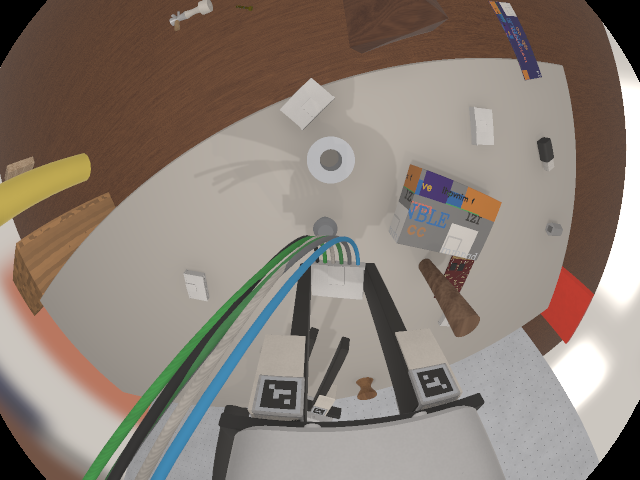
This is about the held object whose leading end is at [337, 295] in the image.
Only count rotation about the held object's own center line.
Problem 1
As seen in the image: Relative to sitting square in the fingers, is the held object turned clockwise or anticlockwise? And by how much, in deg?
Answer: Clockwise, 16°

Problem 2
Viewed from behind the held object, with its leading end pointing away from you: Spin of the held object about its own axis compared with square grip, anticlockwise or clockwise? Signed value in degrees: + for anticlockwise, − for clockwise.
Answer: -16

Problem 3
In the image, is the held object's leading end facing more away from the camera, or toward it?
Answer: Away

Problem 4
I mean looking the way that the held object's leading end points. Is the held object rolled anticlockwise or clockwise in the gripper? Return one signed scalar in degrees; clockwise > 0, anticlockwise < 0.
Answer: 16

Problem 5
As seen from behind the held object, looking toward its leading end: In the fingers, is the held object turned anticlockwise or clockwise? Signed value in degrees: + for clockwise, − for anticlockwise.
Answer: 16
